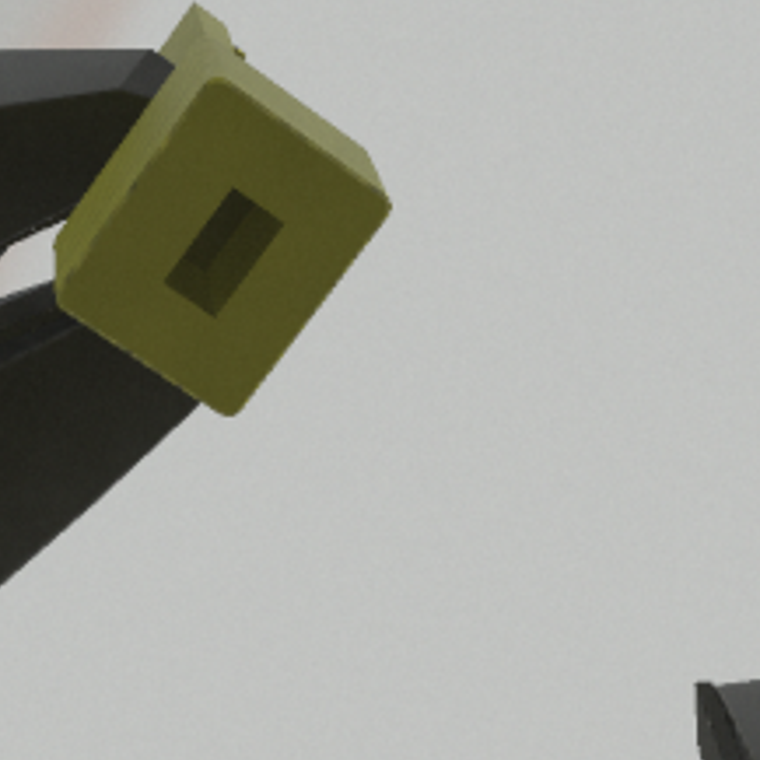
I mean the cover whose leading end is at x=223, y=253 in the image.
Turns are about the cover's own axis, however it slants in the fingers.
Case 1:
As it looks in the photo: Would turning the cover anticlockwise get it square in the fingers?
No
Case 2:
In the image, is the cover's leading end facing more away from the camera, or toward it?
Toward
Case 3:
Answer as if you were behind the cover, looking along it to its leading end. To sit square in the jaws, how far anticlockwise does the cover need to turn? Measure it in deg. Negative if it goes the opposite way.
17
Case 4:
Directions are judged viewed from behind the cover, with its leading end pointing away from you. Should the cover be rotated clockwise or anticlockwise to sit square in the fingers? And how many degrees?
17 degrees anticlockwise
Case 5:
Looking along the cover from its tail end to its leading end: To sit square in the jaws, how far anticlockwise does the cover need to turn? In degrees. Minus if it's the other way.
17
